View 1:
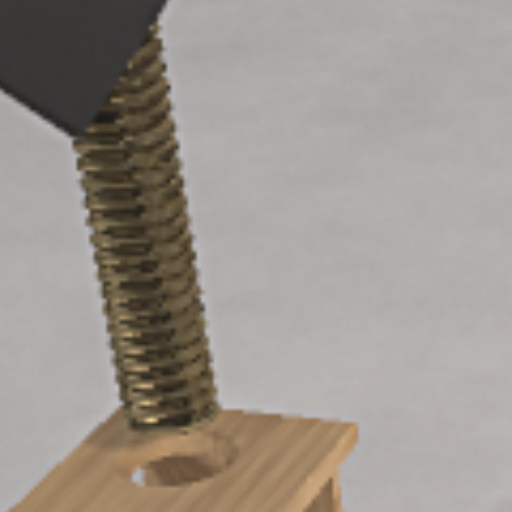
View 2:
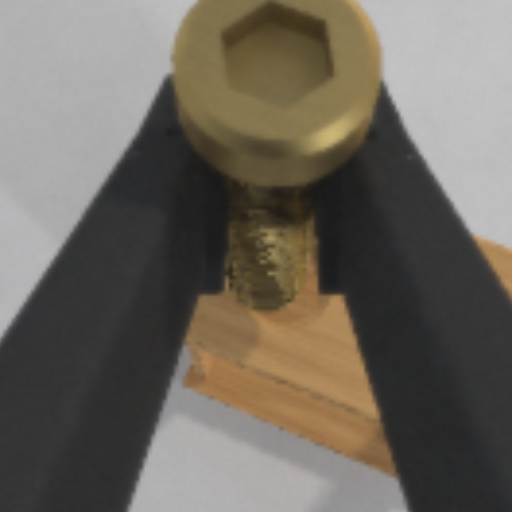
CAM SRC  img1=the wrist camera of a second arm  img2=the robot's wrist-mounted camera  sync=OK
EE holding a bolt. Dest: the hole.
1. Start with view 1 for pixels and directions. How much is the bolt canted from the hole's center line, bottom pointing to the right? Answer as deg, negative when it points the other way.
0

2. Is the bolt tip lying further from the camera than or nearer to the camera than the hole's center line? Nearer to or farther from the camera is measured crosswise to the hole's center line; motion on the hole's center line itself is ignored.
Further

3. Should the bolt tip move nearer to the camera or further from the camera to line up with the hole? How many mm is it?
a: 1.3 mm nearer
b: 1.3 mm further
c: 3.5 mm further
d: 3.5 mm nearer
d
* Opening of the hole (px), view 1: [176, 456]
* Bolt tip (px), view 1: [172, 417]
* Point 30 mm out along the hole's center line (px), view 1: [147, 283]
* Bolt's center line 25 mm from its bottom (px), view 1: [147, 272]
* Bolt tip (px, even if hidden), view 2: [266, 274]
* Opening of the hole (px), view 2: [283, 281]
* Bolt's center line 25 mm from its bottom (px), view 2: [268, 238]
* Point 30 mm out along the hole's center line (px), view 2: [286, 237]
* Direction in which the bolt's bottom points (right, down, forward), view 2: [-0.01, 0.40, 0.92]
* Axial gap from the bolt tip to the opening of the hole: 5.4 mm
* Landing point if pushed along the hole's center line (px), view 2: [266, 282]
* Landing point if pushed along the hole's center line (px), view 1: [176, 446]
